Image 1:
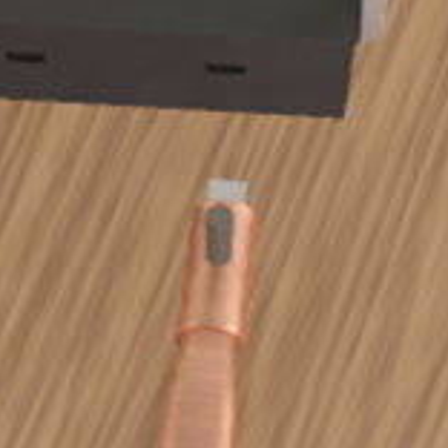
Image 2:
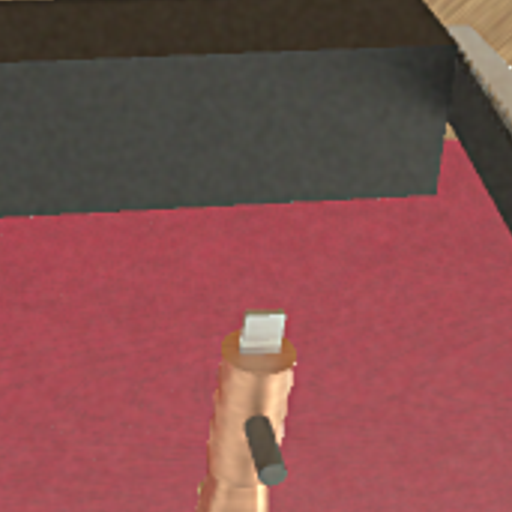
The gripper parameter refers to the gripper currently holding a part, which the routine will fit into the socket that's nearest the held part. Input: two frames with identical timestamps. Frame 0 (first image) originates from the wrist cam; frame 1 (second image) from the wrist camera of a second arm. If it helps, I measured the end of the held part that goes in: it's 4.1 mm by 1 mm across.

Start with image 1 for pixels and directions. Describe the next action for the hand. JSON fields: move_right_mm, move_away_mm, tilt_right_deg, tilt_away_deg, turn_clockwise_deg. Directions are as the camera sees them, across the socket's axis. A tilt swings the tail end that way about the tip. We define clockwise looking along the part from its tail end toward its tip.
{"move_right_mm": -1.2, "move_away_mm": -0.3, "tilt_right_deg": 3, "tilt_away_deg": -2, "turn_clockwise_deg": 0}
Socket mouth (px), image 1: (225, 69)
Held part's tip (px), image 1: (228, 183)
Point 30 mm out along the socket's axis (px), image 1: (212, 273)
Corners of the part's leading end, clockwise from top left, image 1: (210, 178), (246, 182), (246, 187), (210, 184)
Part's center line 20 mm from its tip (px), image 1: (210, 333)
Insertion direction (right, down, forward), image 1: [0.04, -0.87, 0.49]
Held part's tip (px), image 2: (265, 312)
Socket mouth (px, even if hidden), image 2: (266, 172)
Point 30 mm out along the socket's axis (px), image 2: (246, 412)
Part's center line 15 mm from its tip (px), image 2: (247, 422)
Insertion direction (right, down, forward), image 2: [0.01, -0.90, -0.44]
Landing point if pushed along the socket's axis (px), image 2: (277, 170)
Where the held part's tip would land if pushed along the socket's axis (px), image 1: (235, 71)
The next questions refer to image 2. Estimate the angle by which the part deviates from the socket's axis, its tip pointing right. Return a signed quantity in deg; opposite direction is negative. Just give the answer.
3.3
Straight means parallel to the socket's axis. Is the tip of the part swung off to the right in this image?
Yes.
